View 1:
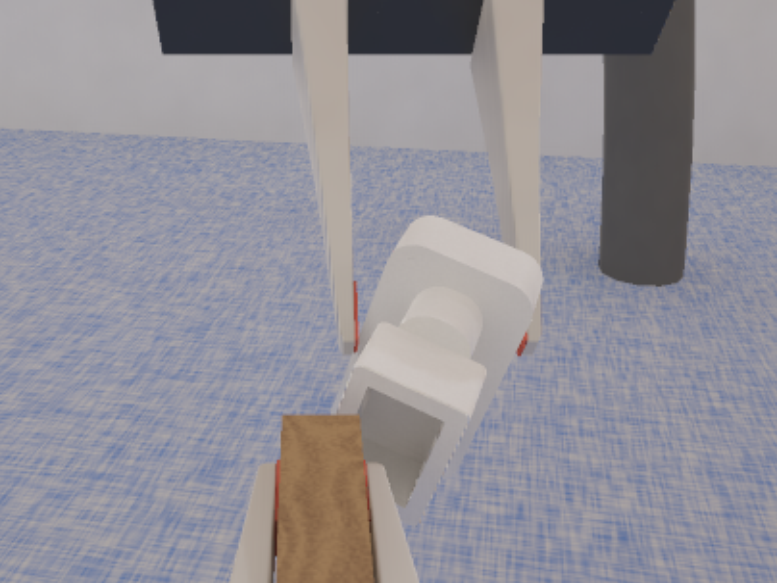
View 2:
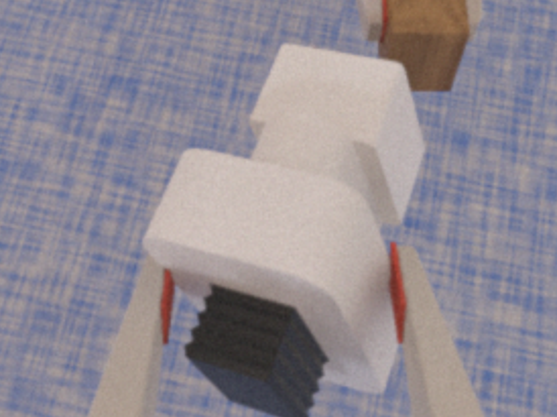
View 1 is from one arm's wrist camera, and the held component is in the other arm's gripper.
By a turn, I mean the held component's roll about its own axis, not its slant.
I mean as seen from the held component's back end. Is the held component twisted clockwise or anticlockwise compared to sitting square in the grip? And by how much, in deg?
Anticlockwise, 16 degrees
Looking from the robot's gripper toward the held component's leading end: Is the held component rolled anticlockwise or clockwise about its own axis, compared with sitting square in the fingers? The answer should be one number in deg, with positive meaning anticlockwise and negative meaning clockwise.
16
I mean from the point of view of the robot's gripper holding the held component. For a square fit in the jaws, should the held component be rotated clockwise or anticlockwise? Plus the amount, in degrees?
Clockwise, 16 degrees
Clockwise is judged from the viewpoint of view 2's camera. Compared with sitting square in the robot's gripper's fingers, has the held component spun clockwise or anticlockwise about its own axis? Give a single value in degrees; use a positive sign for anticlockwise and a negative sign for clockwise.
16
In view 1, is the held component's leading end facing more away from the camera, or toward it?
Toward
